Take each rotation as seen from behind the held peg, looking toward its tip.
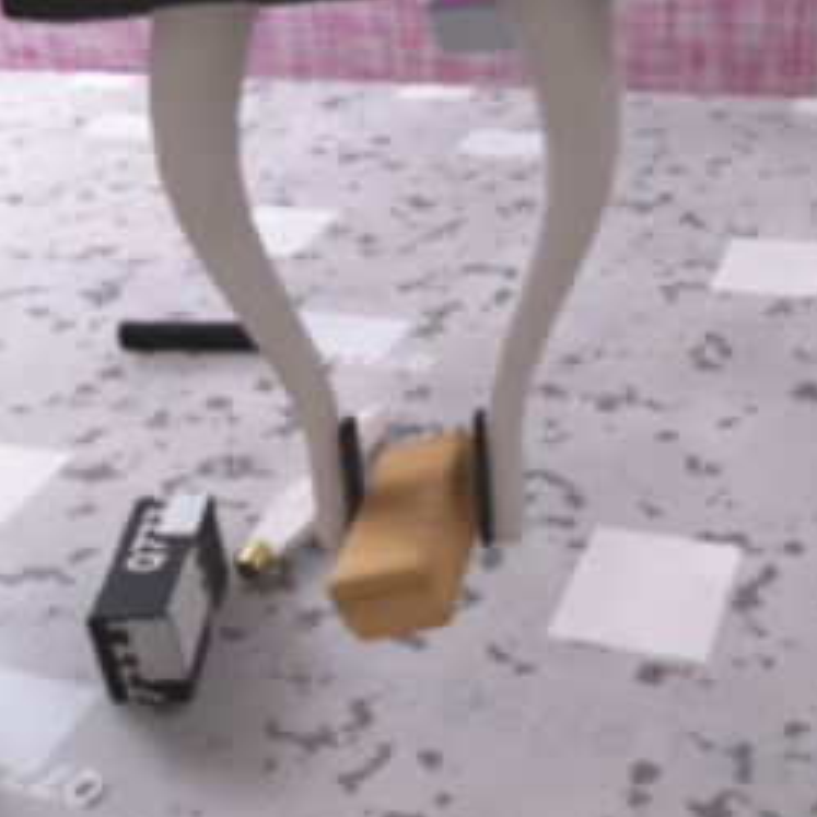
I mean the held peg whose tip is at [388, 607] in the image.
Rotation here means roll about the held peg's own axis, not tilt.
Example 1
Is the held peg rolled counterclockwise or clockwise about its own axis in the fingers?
Clockwise
